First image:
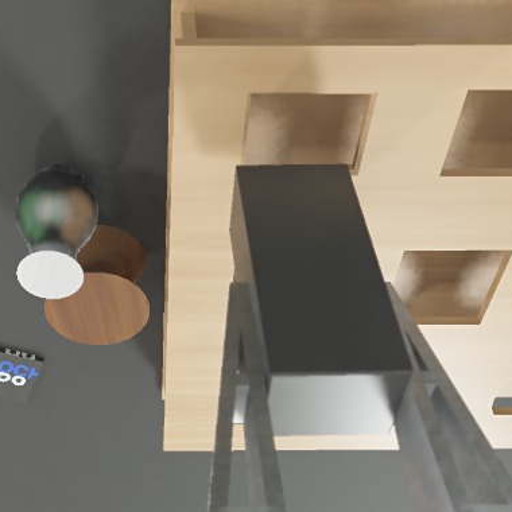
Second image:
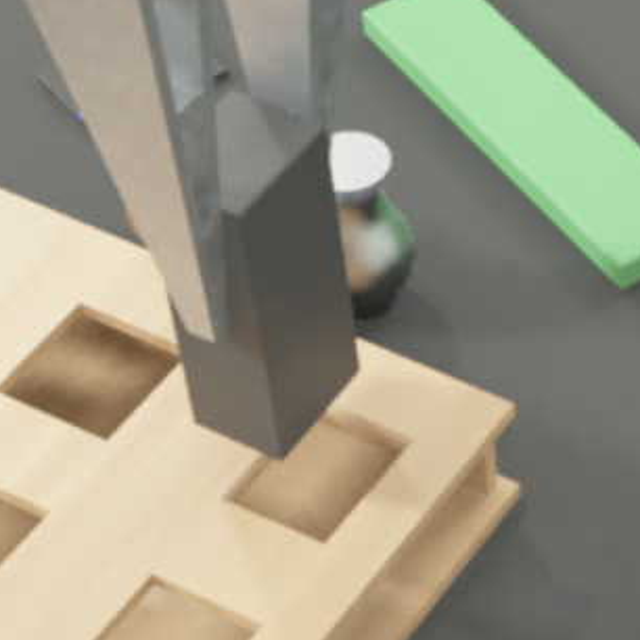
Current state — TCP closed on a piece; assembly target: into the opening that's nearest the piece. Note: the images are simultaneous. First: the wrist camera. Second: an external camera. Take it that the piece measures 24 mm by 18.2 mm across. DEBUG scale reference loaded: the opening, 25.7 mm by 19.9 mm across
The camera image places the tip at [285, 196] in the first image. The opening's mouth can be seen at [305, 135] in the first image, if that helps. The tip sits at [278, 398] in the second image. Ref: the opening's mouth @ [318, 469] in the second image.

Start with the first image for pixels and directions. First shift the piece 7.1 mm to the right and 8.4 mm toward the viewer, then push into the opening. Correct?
Yes. It's already straight, so go ahead.
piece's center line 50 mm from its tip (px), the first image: [324, 370]
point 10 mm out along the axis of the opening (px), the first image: [312, 162]
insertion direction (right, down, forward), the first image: [-0.01, -0.73, 0.68]
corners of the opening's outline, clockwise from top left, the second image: [313, 400], [408, 441], [324, 540], [228, 497]
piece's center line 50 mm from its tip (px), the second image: [241, 188]
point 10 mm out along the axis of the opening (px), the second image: [312, 430]
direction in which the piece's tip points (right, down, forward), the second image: [0.00, 0.66, 0.75]
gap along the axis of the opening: 8.7 mm
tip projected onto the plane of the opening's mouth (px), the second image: [284, 432]
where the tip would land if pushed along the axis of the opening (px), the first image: [280, 173]
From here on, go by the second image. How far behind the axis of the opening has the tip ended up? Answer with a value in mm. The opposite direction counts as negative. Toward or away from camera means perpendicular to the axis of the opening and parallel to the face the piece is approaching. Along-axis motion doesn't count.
9.8
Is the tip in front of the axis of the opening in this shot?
no
